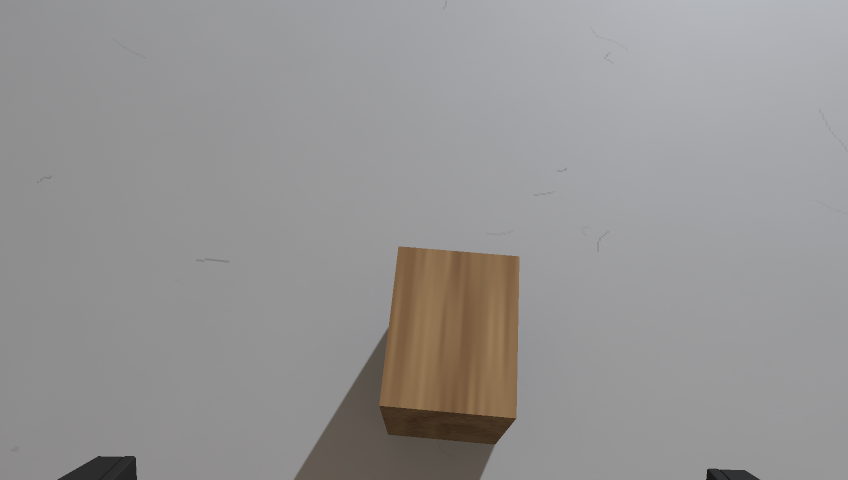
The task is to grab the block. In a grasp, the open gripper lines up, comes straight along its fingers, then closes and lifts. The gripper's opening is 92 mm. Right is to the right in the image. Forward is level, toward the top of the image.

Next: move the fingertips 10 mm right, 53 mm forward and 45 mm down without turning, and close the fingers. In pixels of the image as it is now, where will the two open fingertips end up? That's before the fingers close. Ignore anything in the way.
(286, 277) and (626, 284)

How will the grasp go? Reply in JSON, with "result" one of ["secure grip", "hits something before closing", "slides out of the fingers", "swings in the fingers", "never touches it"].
{"result": "secure grip"}

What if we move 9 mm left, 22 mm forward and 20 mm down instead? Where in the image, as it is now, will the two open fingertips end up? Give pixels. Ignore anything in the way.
(158, 368) and (598, 378)
